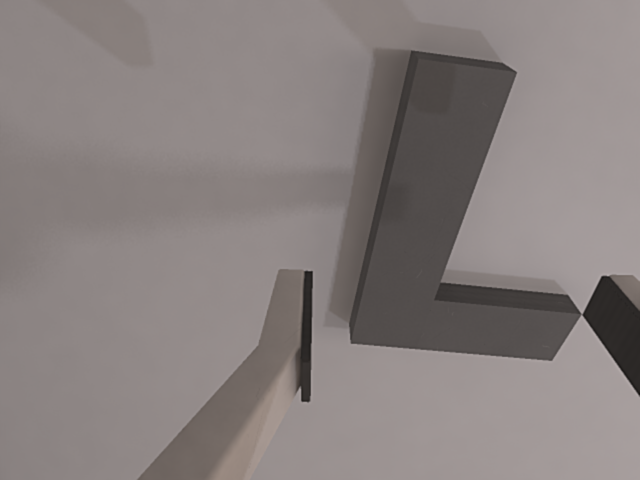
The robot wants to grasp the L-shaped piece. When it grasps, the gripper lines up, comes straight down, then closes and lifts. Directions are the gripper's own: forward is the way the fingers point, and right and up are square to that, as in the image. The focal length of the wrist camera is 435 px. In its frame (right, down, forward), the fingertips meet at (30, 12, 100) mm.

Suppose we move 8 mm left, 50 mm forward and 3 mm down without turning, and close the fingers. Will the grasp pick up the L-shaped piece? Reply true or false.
true

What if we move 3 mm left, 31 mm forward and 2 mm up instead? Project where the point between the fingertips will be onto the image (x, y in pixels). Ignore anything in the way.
(415, 214)

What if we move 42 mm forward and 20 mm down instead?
(408, 253)

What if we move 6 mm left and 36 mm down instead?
(405, 391)

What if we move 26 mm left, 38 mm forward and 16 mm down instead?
(331, 249)

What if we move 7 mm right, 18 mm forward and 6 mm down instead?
(456, 264)

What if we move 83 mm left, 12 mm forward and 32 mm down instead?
(135, 343)

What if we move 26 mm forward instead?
(428, 231)
